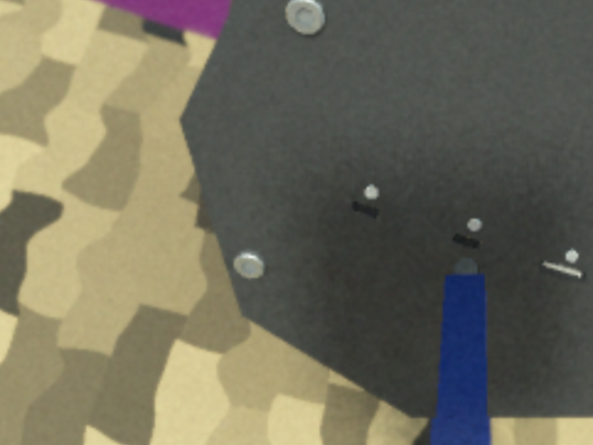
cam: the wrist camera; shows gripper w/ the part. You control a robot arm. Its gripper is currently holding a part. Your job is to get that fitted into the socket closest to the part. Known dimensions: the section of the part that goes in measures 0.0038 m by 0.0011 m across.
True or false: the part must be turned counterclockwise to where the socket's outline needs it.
False
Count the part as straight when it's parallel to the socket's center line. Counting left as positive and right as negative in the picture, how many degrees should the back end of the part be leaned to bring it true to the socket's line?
2°
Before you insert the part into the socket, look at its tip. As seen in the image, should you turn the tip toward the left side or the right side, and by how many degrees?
The right side, 2 degrees
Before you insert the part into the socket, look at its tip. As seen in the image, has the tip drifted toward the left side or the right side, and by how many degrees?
The left side, 2 degrees
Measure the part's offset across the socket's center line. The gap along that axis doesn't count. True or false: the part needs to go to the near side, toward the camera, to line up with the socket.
True
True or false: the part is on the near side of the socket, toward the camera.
False
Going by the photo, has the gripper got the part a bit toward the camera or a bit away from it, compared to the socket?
A bit away from the camera, 2 mm.
